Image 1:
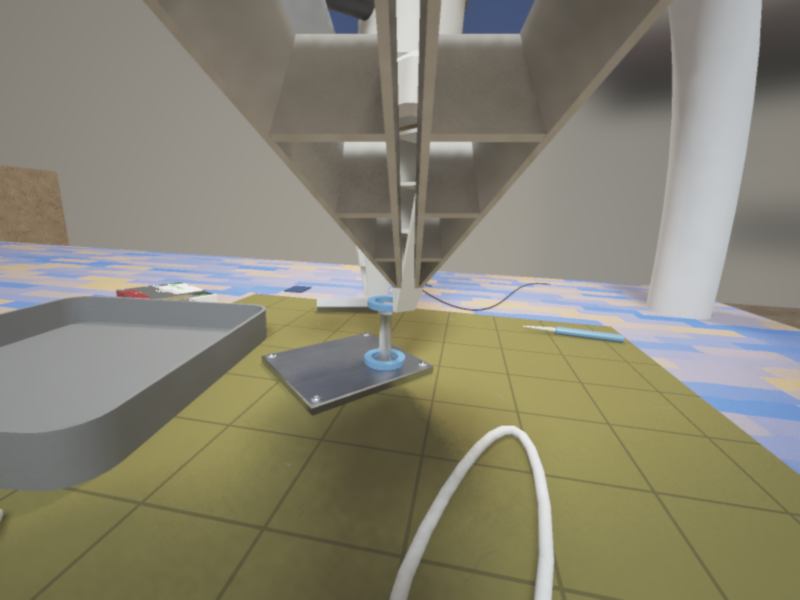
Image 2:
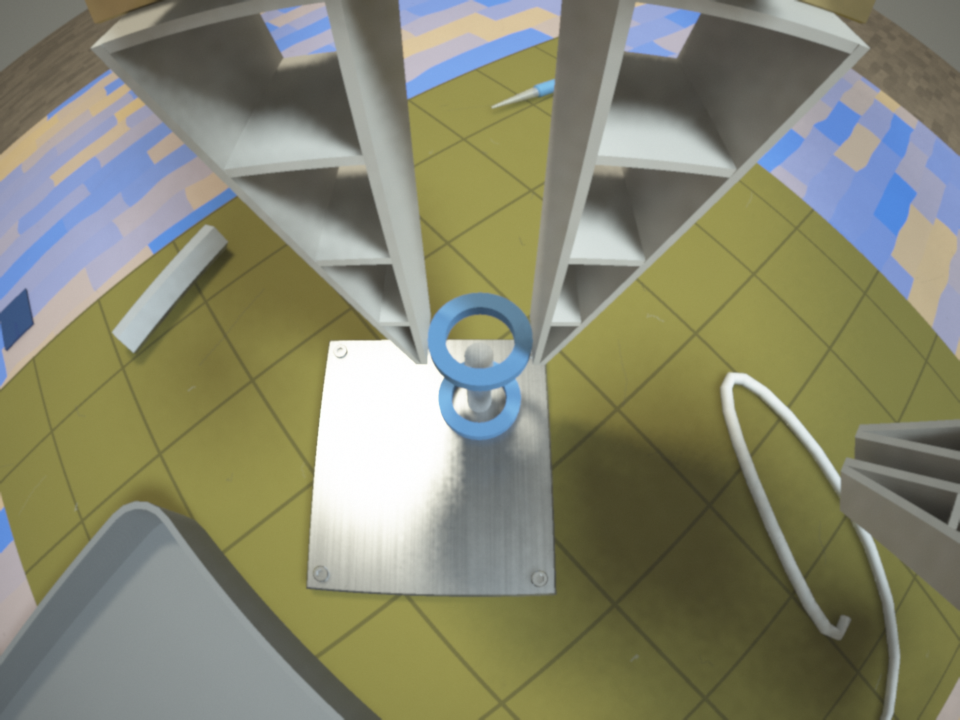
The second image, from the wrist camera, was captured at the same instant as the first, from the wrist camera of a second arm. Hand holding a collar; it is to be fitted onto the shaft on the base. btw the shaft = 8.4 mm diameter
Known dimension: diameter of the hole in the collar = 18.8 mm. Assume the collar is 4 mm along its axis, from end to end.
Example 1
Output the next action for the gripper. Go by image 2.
It's lined up and straight, so guide it straight on.
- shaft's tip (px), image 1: (386, 313)
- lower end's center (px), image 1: (388, 306)
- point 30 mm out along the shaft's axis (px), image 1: (388, 269)
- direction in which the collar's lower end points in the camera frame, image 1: [-0.05, 0.97, 0.23]
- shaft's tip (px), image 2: (478, 355)
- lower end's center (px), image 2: (480, 344)
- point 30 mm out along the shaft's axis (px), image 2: (478, 298)
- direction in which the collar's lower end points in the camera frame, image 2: [0.00, 0.42, 0.91]
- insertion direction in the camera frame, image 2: [0.00, 0.42, 0.91]
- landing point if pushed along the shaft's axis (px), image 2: (480, 351)
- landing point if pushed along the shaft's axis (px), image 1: (388, 313)
